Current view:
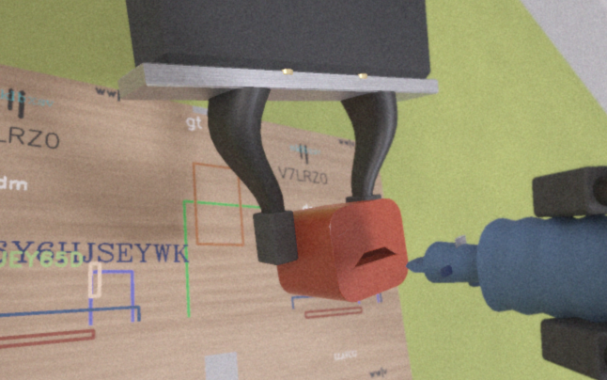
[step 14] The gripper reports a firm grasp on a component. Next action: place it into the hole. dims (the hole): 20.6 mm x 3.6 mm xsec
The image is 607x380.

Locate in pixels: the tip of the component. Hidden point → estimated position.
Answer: [413, 261]

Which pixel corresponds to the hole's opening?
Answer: [376, 255]

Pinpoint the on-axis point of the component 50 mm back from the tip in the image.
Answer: [597, 267]

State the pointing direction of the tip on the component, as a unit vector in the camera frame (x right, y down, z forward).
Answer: [-0.67, 0.05, 0.74]

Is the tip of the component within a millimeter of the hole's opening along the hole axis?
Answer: no

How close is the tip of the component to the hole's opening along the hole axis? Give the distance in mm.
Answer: 16.3 mm

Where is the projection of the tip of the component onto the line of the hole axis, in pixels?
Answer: [415, 255]

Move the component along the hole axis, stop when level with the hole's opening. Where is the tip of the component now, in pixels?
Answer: [374, 260]

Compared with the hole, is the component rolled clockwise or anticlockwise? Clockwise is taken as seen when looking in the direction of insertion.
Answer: anticlockwise

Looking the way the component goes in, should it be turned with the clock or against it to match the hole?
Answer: With it

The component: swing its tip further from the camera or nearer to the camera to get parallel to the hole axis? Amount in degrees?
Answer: further, 2°

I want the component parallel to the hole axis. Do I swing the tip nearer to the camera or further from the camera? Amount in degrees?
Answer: further, 2°

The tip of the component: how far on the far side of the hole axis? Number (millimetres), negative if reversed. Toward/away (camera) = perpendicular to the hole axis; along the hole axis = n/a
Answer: -0.9

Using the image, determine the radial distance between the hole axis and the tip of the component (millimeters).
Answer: 1.9 mm
